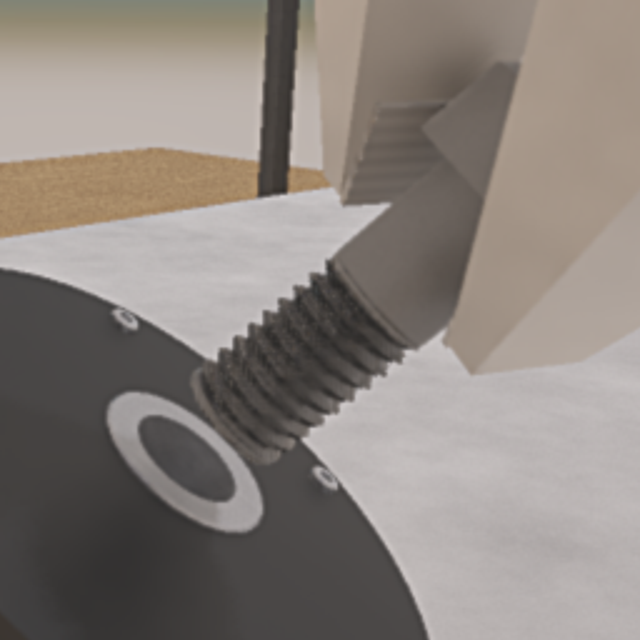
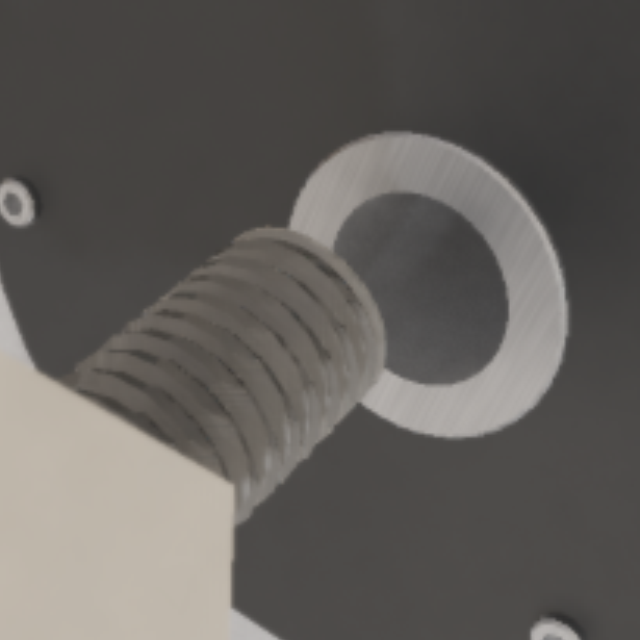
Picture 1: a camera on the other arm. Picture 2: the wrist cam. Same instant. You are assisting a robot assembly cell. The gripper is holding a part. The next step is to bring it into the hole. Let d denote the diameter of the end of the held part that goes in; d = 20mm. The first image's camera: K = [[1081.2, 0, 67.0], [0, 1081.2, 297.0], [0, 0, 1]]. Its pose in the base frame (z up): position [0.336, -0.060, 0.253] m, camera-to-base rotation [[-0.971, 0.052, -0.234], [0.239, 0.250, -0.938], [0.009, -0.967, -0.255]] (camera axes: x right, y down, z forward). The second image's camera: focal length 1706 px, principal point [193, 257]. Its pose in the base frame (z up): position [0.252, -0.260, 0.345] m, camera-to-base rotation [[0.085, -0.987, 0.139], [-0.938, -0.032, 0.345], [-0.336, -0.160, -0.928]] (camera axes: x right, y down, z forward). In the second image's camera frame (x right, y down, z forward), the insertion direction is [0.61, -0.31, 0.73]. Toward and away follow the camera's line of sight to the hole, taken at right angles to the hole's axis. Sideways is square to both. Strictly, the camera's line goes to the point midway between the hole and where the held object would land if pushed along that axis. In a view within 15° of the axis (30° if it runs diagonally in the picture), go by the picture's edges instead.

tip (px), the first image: [230, 418]
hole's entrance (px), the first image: [187, 457]
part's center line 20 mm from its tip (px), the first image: [324, 342]
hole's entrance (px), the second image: [416, 290]
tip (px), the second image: [303, 312]
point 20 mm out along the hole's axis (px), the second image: [303, 362]
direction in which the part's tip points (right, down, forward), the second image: [0.60, -0.49, 0.63]
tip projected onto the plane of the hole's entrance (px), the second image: [374, 270]
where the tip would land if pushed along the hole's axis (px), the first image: [185, 472]
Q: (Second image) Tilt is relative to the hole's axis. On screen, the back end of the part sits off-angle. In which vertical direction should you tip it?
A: Up
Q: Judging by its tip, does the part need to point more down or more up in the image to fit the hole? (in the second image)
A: down
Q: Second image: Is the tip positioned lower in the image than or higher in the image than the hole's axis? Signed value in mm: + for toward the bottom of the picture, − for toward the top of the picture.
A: -3.9
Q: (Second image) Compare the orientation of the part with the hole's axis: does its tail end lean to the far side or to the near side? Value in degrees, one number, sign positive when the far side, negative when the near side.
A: 7.6
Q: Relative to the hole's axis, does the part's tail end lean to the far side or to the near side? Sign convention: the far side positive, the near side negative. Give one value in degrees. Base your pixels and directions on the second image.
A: 7.6
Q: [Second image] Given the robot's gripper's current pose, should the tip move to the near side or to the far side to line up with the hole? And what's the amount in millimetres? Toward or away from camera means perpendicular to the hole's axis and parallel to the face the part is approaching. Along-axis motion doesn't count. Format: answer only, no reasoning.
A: near side, 3.1 mm
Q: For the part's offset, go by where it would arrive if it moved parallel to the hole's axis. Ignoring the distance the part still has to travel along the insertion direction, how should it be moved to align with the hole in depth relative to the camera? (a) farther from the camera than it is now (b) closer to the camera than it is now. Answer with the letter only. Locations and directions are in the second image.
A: b
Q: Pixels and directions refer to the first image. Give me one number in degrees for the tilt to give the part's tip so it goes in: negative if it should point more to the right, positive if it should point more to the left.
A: -10.2°
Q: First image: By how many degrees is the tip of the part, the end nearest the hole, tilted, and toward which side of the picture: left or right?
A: 10.2° to the left
